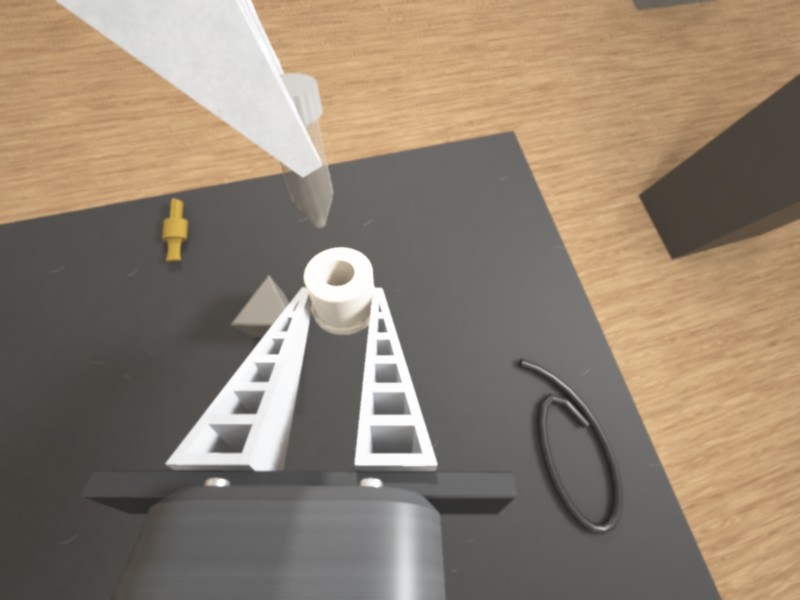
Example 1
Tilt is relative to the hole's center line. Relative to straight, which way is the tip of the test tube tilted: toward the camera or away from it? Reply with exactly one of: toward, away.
toward
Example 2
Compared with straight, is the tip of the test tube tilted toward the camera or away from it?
The tip is tilted 6° toward the camera.
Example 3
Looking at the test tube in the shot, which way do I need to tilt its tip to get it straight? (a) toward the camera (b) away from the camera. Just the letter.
b
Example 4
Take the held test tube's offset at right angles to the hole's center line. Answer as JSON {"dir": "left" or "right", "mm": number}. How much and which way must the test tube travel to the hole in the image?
{"dir": "right", "mm": 2.1}
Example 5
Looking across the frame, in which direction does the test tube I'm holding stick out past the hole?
To the left.
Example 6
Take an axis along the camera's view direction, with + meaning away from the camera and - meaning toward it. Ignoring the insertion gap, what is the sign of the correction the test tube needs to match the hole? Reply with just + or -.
-
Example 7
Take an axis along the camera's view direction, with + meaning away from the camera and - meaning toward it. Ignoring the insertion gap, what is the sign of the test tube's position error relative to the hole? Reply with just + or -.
+
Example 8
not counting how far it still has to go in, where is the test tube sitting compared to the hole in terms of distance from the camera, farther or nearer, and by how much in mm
farther, 3.3 mm
